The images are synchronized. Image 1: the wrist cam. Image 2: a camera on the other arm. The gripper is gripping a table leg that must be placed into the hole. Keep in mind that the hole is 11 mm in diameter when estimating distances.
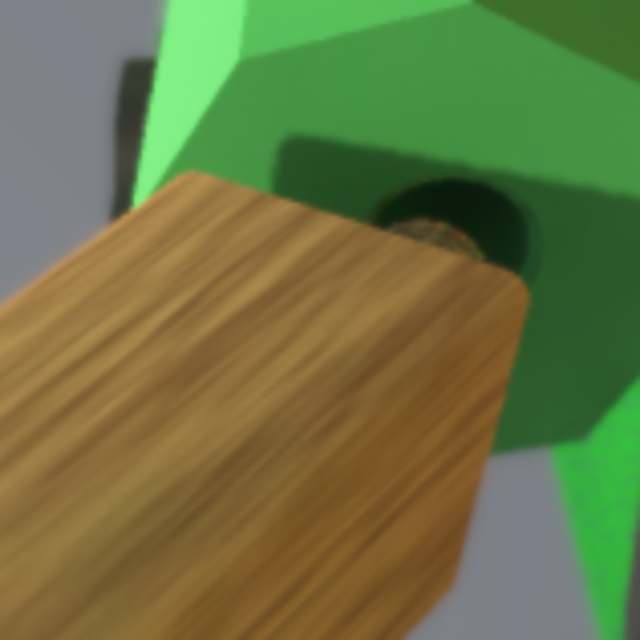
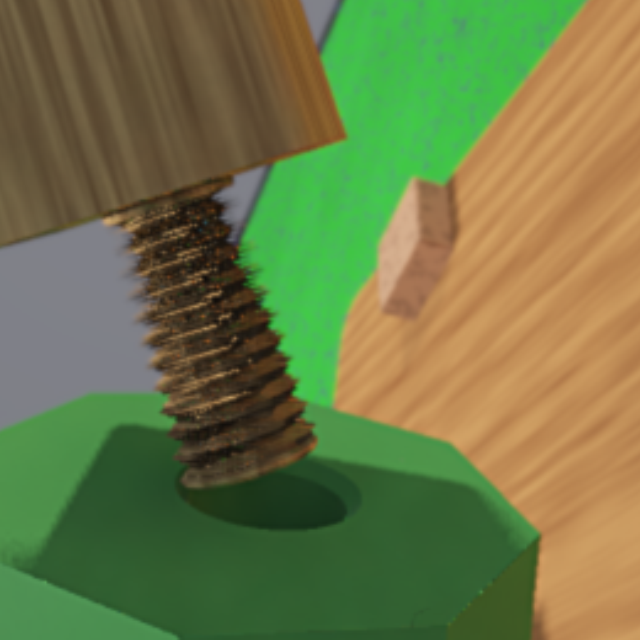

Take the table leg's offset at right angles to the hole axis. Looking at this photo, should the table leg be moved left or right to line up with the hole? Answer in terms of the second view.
It should be moved right.
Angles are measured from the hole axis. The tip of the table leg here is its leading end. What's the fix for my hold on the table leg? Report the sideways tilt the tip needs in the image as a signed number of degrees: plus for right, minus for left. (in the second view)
-22°
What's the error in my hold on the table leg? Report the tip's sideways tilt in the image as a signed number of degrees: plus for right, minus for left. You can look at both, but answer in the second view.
22°
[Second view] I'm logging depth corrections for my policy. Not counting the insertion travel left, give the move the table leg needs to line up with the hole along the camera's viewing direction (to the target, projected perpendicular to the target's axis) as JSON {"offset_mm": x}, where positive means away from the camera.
{"offset_mm": 1}
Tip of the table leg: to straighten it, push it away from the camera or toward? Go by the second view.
Away
